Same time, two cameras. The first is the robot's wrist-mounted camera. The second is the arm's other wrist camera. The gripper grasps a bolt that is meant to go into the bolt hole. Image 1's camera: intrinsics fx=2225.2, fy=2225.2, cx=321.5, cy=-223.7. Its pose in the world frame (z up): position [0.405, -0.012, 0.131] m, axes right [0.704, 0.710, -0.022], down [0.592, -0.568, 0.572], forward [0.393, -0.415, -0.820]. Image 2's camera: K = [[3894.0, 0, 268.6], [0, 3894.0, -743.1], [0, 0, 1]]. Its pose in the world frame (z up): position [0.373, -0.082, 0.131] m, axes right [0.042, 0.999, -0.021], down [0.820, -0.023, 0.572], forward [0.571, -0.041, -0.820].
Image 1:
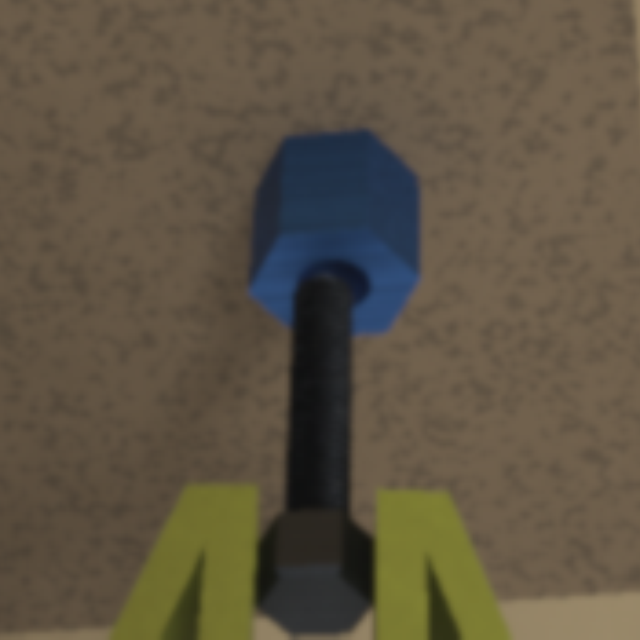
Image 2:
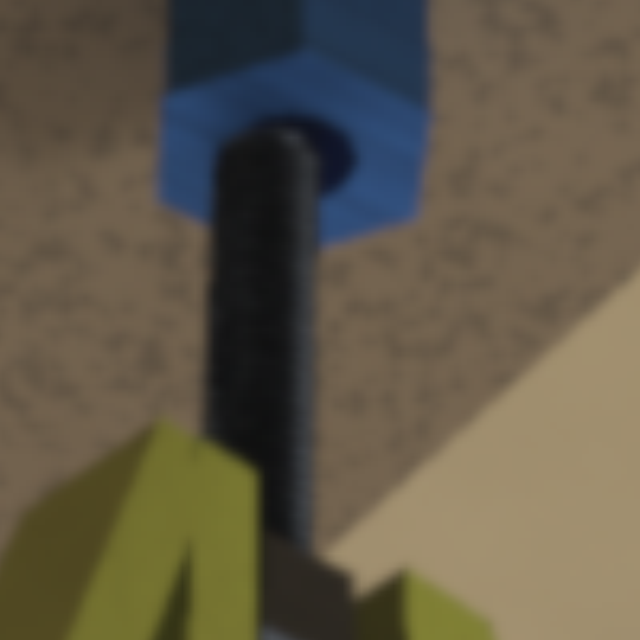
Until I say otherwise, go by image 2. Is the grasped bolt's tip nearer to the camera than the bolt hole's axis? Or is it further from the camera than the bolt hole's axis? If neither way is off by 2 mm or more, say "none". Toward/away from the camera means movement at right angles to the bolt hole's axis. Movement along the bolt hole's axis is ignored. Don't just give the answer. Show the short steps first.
Image 2: tip at [265, 162], bolt hole at [292, 158]
Image 1: tip at [323, 294], bolt hole at [334, 285]
Let g be the gap along the axis, d the offset away from image 2's camera, and s the offset to the right in image 2
s ≈ -1.0 mm
In image 2 it looks 0.1 mm out along the axis: 0.74 g + 0.67 d = 0.1
In image 1 it looks -0.7 mm across the axis (right is positive): 0.67 d + 0.74 s = -0.7
Solving: g = 0.1 mm, d = 0.1 mm
=> none

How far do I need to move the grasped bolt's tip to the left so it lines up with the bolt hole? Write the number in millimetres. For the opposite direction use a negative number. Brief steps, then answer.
Tip at [265, 162], bolt hole at [292, 158]
Gap along the axis ≈ 0.1 mm
Pushed straight in, it lands at [265, 158]
Its miss has a component of 26.6 px to the left
Scale that way ≈ 27.54 px/mm
Offset = 26.6 / 27.54 = 1.0 mm
=> -1.0

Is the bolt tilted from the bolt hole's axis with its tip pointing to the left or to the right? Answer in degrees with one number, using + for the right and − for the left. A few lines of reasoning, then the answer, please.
Tip at [265, 162]
10 mm back along its center line: [259, 385]
If it were straight, that would be at [259, 385]
The difference has a component of 0.0 px to the left
At about 29.26 px/mm, that's 0.0 / 29.26 = 0.0 mm
Its rear end leans asin(0.0 / 10) = 0° that way
=> 0
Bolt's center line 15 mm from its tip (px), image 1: [317, 491]
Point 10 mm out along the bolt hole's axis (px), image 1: [331, 412]
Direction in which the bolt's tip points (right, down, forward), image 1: [0.02, -0.57, 0.82]
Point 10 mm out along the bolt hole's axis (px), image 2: [287, 381]
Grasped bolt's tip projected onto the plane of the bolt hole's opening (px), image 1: [323, 292]

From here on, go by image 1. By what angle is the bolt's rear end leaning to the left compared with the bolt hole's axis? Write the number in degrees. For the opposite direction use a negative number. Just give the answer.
0
